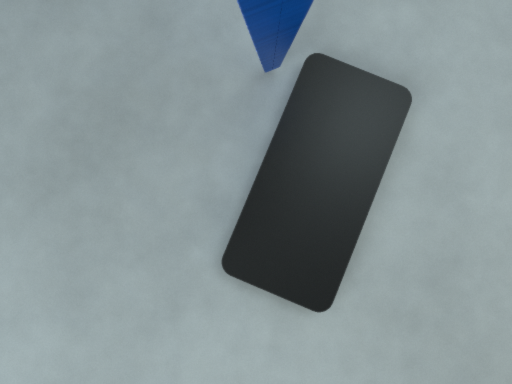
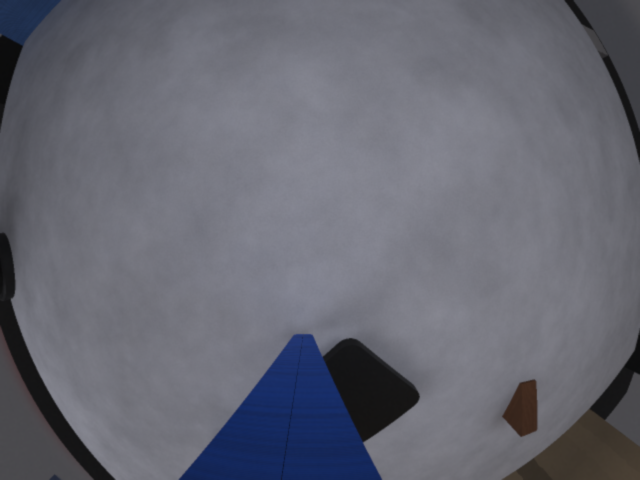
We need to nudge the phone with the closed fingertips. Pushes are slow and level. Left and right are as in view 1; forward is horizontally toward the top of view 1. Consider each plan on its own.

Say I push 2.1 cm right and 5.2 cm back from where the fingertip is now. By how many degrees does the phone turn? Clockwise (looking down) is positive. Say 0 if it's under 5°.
13

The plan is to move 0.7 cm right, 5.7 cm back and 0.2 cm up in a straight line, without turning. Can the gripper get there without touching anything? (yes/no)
no

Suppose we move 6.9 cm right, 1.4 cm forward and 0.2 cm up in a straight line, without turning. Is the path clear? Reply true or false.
false

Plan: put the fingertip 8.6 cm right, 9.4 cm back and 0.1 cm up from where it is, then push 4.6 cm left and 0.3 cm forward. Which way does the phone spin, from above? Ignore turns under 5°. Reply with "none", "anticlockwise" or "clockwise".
clockwise

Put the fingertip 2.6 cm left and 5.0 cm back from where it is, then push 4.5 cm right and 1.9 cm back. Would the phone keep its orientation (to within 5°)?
Yes.

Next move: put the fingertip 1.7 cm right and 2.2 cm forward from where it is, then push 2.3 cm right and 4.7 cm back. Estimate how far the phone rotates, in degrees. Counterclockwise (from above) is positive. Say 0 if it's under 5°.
-10

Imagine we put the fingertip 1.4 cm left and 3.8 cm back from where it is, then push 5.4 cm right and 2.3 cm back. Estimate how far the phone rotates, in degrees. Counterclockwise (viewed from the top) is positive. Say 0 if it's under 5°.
-26

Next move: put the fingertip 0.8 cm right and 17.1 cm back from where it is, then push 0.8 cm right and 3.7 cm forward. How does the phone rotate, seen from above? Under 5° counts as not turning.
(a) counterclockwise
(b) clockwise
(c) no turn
c
